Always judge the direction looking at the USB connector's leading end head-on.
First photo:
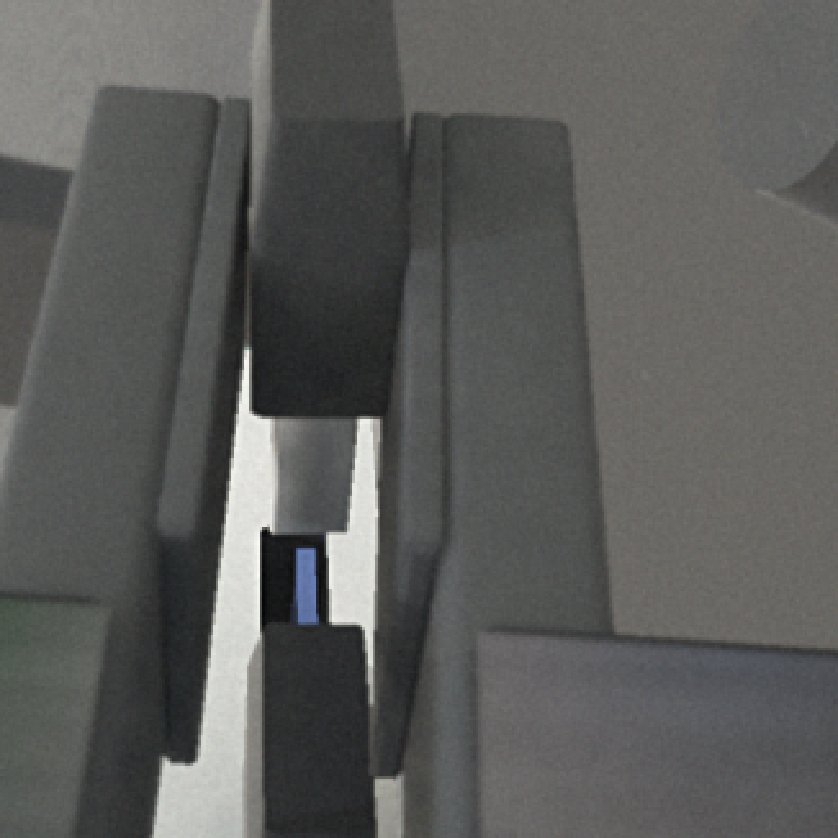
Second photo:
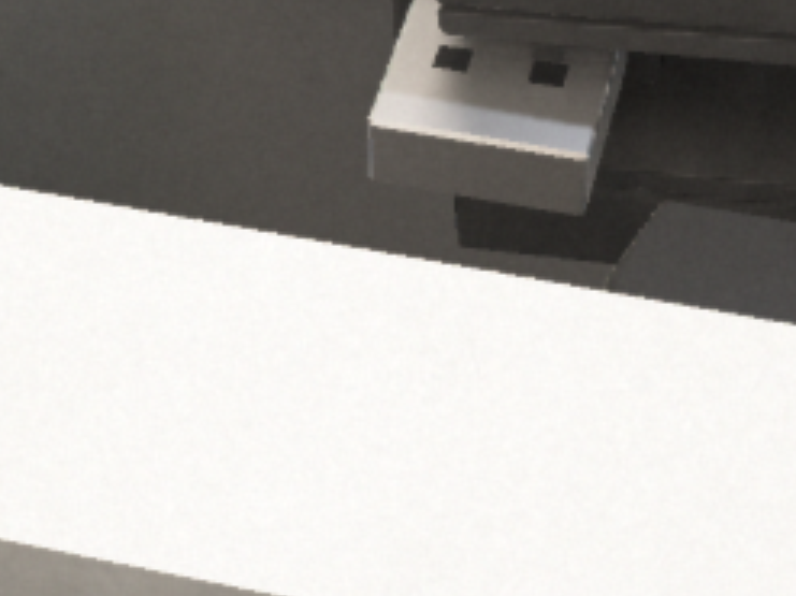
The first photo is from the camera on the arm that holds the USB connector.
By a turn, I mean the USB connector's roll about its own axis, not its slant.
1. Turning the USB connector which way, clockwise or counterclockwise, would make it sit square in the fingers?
counterclockwise
